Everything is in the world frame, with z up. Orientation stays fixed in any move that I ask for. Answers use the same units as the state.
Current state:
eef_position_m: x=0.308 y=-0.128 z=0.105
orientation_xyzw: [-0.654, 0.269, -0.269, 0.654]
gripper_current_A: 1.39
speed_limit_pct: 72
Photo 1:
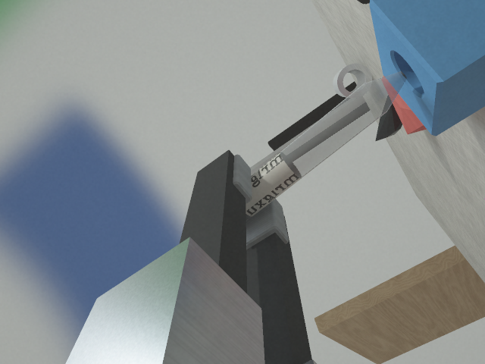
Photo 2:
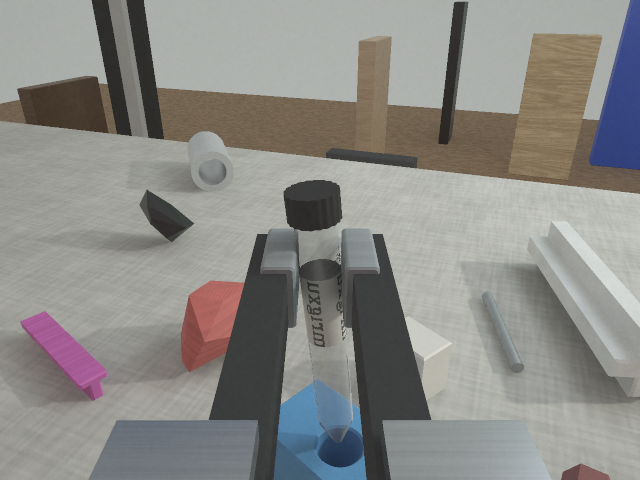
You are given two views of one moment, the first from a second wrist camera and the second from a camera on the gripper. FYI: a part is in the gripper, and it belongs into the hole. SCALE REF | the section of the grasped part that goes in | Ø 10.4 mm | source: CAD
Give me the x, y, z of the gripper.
x=0.308 y=-0.128 z=0.105

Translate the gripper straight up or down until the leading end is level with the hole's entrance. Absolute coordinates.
x=0.308 y=-0.128 z=0.105

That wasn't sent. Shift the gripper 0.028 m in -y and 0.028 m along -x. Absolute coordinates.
x=0.280 y=-0.156 z=0.105
